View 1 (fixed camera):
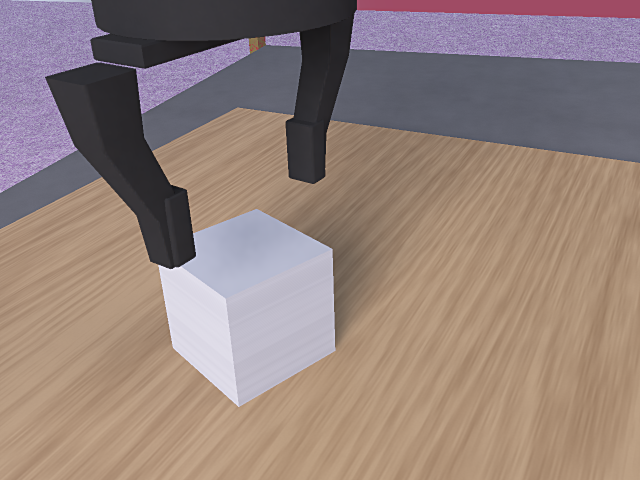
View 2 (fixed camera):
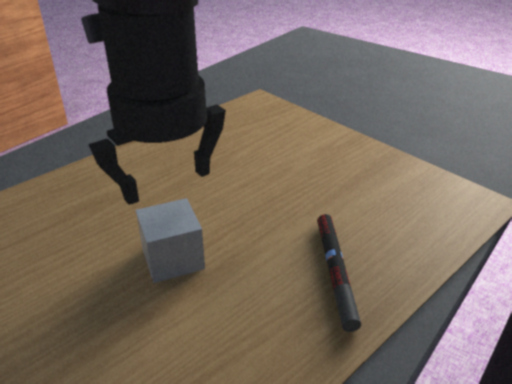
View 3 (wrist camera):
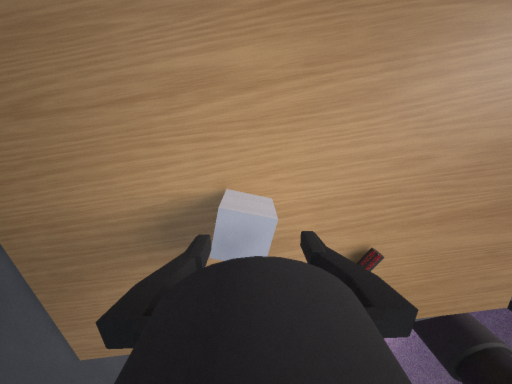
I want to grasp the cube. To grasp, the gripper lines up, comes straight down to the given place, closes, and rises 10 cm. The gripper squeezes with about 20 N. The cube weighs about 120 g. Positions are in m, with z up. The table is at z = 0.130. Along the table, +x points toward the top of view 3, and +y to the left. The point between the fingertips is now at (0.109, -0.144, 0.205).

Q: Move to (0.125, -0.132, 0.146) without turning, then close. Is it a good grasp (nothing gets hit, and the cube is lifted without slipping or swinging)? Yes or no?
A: No
